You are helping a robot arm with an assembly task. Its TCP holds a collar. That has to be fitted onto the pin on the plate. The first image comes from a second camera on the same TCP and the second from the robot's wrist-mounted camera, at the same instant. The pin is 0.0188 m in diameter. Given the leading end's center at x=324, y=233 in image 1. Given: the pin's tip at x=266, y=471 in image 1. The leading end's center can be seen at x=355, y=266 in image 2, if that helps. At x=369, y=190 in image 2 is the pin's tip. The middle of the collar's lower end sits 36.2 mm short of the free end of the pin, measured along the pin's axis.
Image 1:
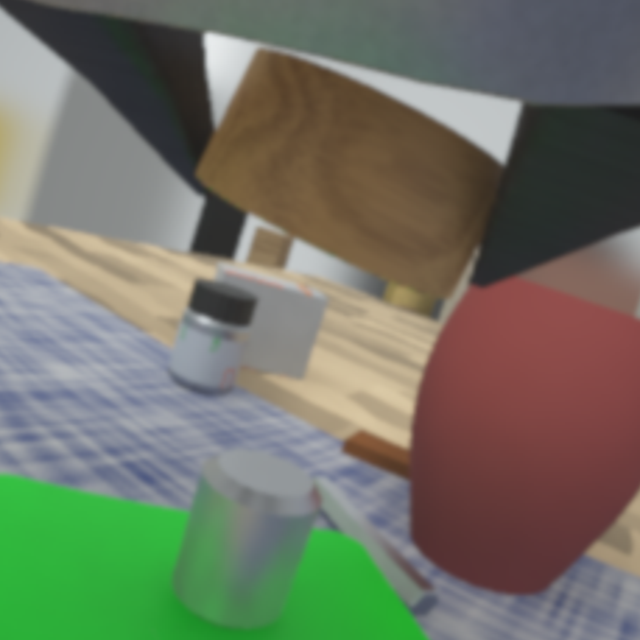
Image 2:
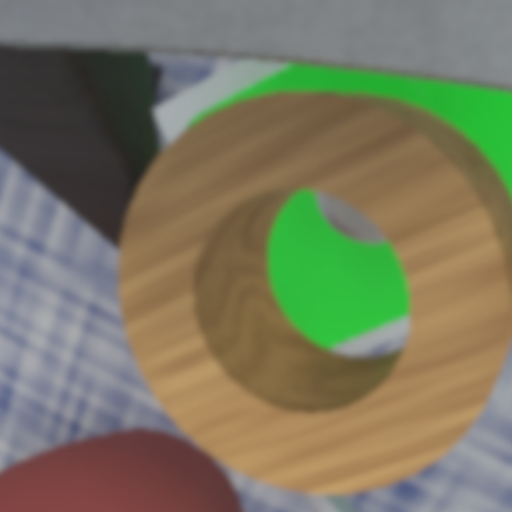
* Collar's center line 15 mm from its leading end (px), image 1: x=370, y=140
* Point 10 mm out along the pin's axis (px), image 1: x=285, y=411
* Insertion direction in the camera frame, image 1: [-0.31, 0.95, 0.06]
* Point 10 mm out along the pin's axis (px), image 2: x=361, y=201
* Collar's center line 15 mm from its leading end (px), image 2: x=311, y=294
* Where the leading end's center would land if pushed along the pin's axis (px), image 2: x=386, y=209
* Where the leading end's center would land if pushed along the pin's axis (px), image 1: x=253, y=458

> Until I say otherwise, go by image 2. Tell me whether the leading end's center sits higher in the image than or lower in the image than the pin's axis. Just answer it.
Lower

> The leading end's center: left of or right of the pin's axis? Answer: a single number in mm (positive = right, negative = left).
2.8

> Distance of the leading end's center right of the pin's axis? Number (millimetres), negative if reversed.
2.8

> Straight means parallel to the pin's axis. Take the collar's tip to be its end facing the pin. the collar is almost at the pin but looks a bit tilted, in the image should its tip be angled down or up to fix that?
its tip should be angled up.

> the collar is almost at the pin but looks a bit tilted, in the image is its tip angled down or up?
its tip is angled down.

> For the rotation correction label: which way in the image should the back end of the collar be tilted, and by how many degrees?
Right, 9°
